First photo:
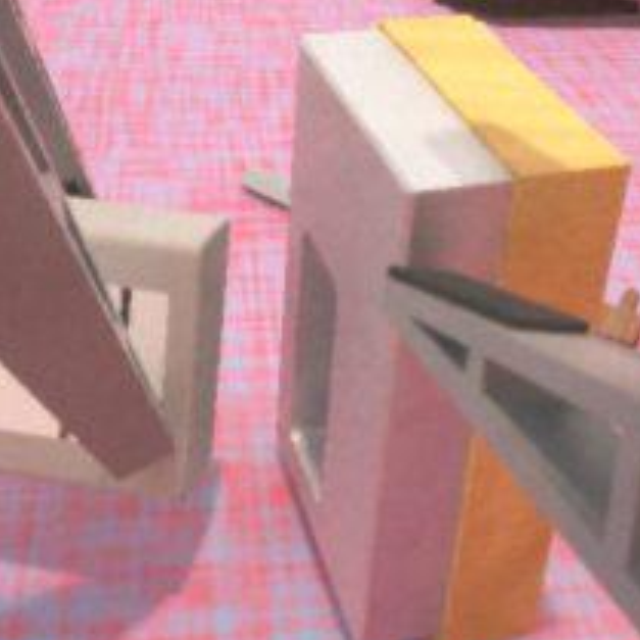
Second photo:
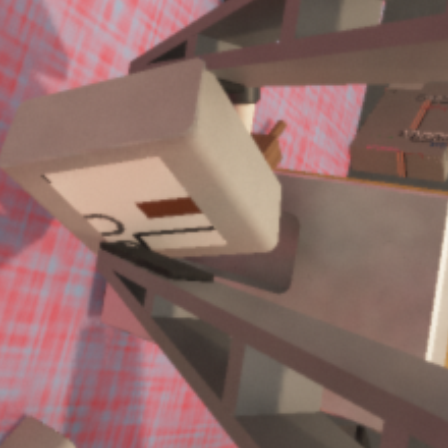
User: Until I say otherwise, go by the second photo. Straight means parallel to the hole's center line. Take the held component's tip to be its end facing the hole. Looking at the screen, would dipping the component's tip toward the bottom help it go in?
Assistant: No
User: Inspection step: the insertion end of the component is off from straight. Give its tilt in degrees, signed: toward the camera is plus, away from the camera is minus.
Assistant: -3°
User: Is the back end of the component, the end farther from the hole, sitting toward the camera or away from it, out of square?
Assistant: Toward the camera
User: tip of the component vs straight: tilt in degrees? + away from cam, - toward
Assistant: +3°
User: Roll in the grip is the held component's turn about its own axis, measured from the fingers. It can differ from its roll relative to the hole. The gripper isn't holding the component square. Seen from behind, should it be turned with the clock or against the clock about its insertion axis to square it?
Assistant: It should be turned with the clock.
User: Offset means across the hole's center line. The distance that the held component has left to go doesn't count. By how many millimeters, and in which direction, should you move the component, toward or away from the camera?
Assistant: 3.7 mm away from the camera
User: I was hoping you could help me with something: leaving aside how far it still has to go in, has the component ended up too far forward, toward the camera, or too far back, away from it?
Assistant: forward
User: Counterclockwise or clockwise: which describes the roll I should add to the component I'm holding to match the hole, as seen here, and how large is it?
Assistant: Clockwise, 17°.
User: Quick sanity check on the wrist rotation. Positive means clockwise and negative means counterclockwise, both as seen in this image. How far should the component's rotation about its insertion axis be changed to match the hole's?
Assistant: 17°
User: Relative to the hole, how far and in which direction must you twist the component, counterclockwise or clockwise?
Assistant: Twist it 17° clockwise.
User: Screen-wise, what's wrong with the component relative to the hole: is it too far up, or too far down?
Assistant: It's too far up on the screen.
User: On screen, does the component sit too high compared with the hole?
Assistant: Yes
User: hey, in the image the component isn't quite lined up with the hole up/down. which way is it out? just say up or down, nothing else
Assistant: up
